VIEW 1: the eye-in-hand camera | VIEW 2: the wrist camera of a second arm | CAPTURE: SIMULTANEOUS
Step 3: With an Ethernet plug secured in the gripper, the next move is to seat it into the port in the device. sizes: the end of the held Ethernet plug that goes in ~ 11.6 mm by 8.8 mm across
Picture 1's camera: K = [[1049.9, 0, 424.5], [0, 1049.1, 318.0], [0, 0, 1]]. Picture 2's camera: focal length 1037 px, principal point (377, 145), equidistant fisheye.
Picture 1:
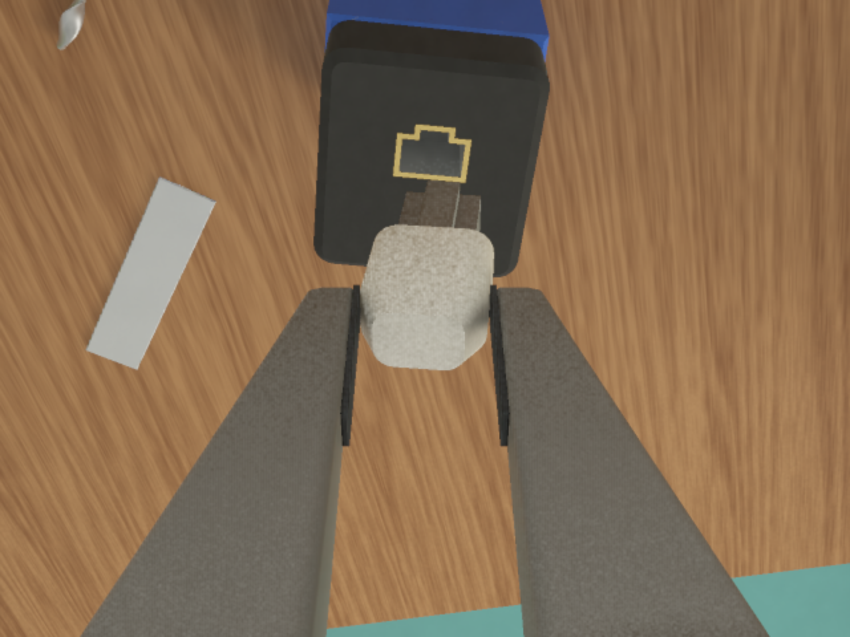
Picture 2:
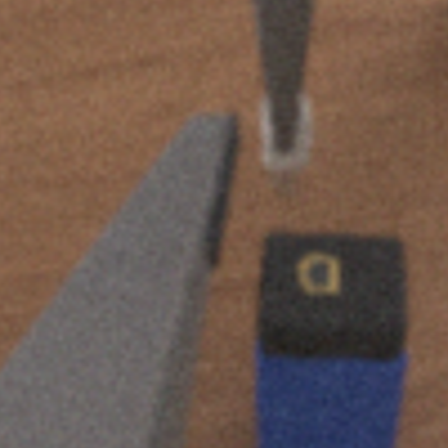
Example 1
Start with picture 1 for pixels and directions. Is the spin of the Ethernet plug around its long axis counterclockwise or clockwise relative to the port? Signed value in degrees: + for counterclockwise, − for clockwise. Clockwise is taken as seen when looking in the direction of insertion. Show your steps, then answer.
Across its tip, its midline runs from (407, 209) to (480, 213)
Matched to the port, that would run from (407, 206) to (480, 216)
So it's rolled about 6° counterclockwise
=> 6
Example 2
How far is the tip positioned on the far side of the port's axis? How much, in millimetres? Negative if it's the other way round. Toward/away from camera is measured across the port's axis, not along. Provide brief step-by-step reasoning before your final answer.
Picture 1: tip at (443, 211), port at (431, 158)
Picture 2: tip at (286, 182), port at (321, 274)
Let g be the gap along the axis, d the offset away from picture 1's camera, and s the offset to the right in picture 1
s ≈ 1.9 mm
In picture 1 it looks 8.3 mm out along the axis: 0.46 g + 0.89 d - 0.01 s = 8.3
In picture 2 it looks 26.7 mm out along the axis: 0.67 g + 0.1 d + 0.74 s = 26.7
Solving: g = 39.4 mm, d = -11.0 mm
=> -11.0
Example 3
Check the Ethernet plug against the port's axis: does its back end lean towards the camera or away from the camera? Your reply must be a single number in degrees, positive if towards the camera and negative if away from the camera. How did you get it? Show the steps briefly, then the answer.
If it were straight, the Ethernet plug would be seen about 30° from end-on
It's seen about 30° from end-on
Its back end leans 30 - 30 = 0°
=> 0
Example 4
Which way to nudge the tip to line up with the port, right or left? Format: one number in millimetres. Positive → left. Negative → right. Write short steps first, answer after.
Tip at (443, 211), port at (431, 158)
Gap along the axis ≈ 39.6 mm
Pushed straight in, it lands at (441, 104)
Its miss has a component of 10.0 px right
Scale that way ≈ 5.23 px/mm
Offset = 10.0 / 5.23 = 1.9 mm
=> 1.9
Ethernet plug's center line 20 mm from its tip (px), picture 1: (430, 281)
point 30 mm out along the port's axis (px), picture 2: (323, 208)
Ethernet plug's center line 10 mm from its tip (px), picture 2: (286, 159)
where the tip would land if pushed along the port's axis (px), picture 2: (285, 272)
